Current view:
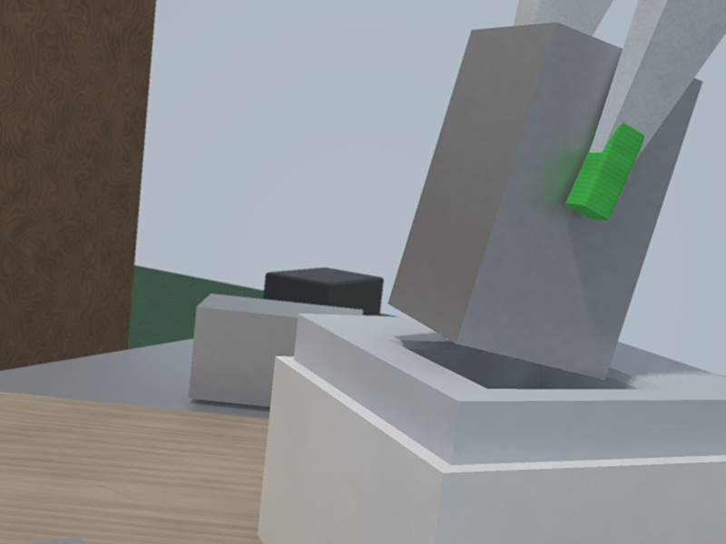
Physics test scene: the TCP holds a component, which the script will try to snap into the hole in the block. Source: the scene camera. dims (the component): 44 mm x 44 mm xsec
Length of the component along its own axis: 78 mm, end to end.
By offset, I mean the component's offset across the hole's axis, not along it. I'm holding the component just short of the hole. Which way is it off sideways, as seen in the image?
Left.
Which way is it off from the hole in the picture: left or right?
Left
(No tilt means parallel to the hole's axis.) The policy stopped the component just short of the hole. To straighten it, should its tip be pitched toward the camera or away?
Its tip should be pitched away from the camera.
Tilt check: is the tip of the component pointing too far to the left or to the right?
left
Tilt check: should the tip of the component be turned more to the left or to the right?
right
